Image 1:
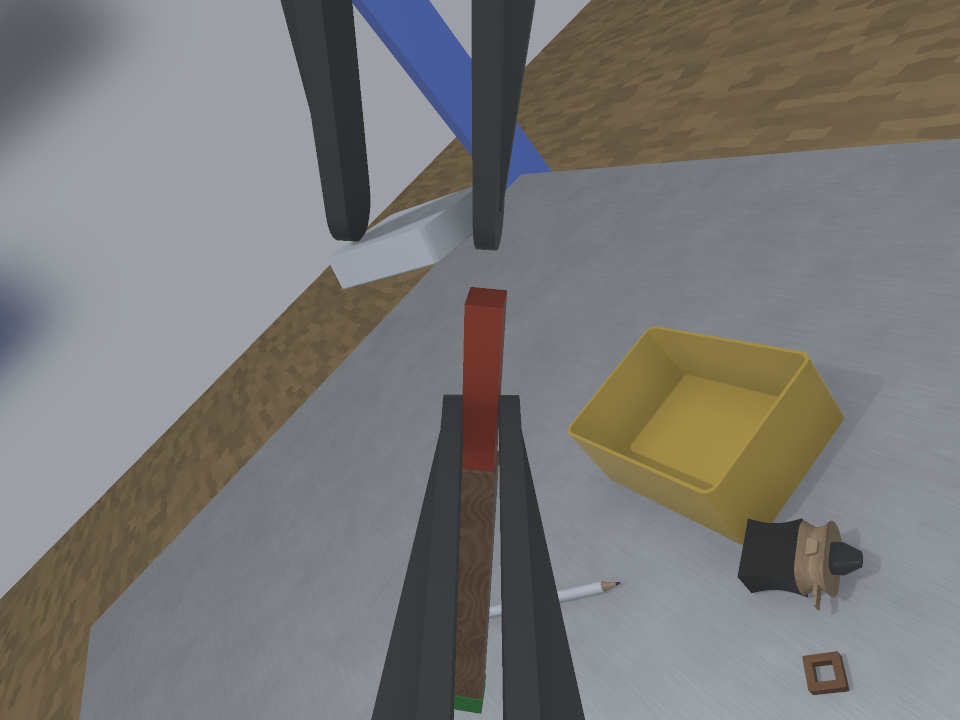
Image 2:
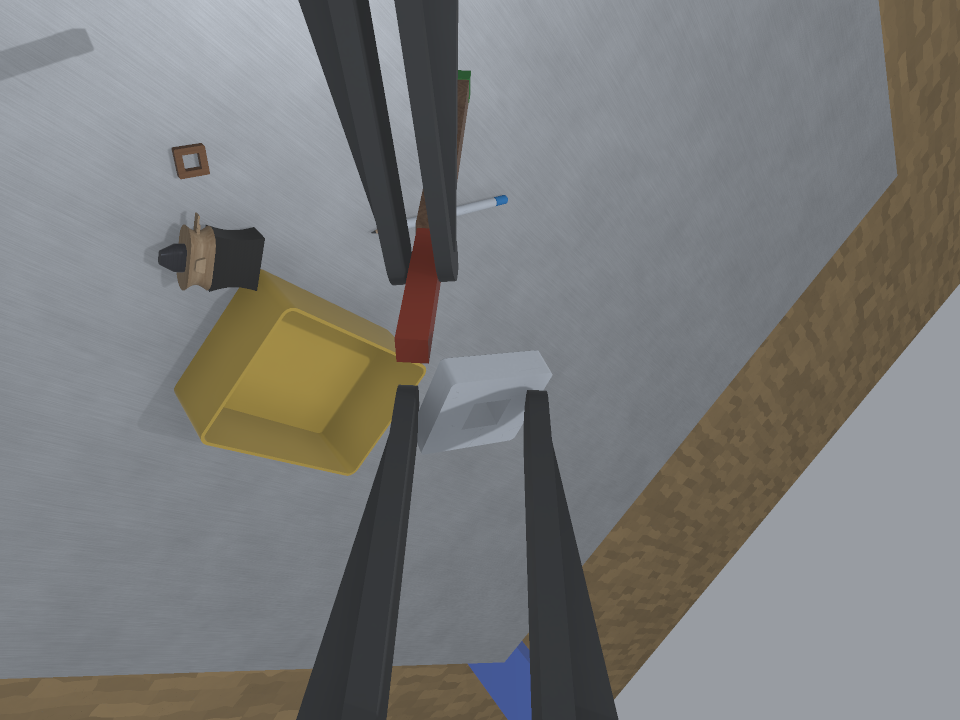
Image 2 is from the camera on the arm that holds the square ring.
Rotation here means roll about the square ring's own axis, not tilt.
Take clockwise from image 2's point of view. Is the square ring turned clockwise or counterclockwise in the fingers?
Clockwise
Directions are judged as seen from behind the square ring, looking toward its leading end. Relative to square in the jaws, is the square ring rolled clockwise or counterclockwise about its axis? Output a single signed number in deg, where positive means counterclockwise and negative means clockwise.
-18.6
